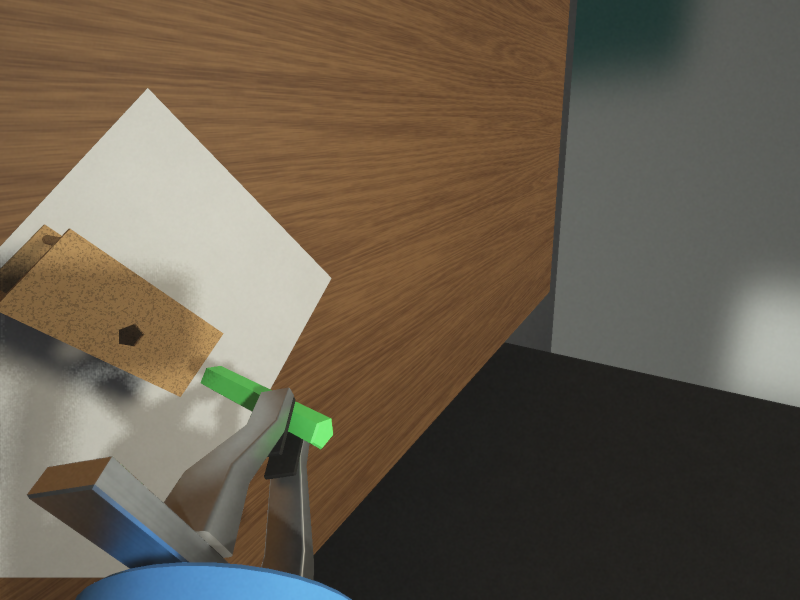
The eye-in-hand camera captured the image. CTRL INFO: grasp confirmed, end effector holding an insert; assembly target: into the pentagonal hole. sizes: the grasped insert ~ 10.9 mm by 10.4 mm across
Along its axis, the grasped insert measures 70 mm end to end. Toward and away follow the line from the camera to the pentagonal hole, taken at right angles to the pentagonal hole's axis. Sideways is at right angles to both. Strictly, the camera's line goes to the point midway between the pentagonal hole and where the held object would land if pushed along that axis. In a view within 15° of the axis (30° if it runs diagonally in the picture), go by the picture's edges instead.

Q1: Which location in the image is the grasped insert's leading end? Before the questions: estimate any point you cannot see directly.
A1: (211, 376)

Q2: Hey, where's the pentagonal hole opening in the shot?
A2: (130, 335)

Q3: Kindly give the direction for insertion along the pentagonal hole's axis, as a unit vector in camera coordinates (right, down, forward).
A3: [-0.82, -0.16, 0.55]

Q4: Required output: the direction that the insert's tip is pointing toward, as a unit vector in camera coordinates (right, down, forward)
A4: [-0.81, -0.18, 0.56]

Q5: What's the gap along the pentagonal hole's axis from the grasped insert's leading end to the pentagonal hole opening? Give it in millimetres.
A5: 78.9 mm

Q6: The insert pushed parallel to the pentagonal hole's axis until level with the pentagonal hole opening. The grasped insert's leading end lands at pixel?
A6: (128, 339)

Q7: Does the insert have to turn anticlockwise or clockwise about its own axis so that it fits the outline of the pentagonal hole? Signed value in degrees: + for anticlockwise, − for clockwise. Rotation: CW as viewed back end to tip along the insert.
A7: 20

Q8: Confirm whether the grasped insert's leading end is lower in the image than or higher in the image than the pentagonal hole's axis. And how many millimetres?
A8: 1.9 mm lower

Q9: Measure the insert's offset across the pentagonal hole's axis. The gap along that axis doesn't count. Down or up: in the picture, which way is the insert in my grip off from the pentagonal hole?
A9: down

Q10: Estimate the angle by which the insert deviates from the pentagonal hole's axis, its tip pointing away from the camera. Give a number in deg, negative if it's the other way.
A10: 1

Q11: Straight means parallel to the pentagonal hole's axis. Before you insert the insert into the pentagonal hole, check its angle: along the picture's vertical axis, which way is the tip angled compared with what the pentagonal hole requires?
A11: Up

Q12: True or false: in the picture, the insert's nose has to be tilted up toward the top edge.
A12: False
